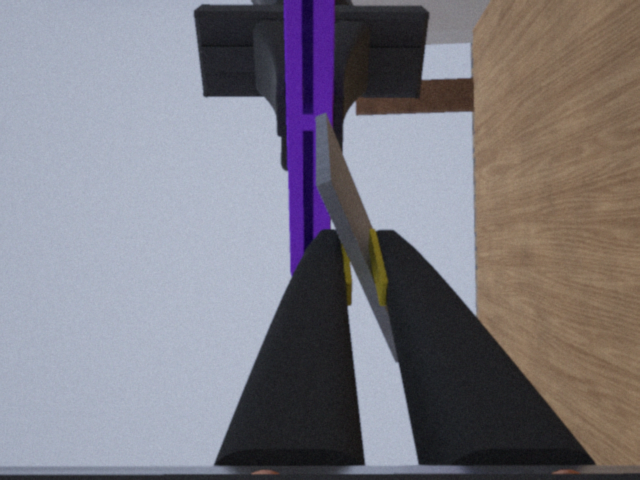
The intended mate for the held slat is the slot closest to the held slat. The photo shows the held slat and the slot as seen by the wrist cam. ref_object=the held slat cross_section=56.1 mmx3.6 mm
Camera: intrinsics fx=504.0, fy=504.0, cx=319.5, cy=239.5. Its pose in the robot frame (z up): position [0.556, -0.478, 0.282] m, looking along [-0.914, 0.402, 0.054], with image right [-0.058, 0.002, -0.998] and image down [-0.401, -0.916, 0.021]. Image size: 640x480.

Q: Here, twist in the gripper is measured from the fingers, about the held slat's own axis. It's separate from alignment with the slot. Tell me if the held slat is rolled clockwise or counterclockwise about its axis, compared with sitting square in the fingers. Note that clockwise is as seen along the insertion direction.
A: counterclockwise
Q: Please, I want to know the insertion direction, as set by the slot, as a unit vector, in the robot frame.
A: [-0.63, 0.77, 0.05]
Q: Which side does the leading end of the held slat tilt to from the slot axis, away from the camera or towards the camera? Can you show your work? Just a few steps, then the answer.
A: If it were straight, the held slat would be seen about 21° from end-on
It's seen about 23° from end-on
Its tail end leans 23 - 21 = 2° away from the camera, so its leading end points towards the camera
=> towards
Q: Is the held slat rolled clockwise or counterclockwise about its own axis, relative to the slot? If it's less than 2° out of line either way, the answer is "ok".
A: counterclockwise
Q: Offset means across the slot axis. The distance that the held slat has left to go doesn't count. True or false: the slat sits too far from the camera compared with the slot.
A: False
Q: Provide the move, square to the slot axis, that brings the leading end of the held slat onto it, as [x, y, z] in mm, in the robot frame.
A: [-10.6, -9.7, 16.1]
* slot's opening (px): (308, 199)
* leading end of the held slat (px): (351, 189)
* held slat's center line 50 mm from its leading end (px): (364, 265)
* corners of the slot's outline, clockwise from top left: (302, 130), (313, 130), (313, 260), (303, 260)
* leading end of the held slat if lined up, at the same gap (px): (307, 228)
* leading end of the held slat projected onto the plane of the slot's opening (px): (347, 163)
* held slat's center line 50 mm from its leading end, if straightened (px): (364, 259)
